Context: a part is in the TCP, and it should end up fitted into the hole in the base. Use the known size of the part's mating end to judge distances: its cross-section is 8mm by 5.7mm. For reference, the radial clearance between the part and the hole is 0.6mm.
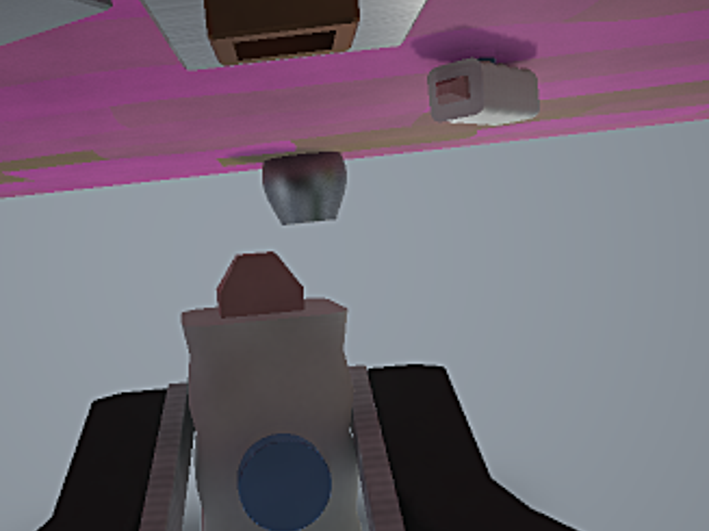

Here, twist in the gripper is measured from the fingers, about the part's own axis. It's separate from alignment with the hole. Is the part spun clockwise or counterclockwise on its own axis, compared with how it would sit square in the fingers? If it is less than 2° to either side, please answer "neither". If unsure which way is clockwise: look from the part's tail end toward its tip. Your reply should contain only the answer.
clockwise

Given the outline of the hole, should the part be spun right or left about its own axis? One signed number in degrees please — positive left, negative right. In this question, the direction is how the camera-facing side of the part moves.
+8.9

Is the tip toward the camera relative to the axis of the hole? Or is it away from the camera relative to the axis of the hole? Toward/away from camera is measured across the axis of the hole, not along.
away

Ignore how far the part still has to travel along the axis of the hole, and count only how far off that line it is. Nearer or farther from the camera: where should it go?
nearer

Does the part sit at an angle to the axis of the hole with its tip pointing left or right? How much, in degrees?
1.4° right

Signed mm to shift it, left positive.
-4.8 mm

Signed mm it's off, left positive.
4.8 mm

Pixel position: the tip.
x=255, y=253

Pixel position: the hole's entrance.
x=284, y=46

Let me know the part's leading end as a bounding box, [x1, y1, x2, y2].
[235, 251, 275, 255]

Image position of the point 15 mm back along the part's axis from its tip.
x=268, y=404

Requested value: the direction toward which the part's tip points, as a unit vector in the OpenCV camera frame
[-0.08, -1.00, -0.05]

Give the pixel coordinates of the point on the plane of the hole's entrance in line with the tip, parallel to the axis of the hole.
x=234, y=63
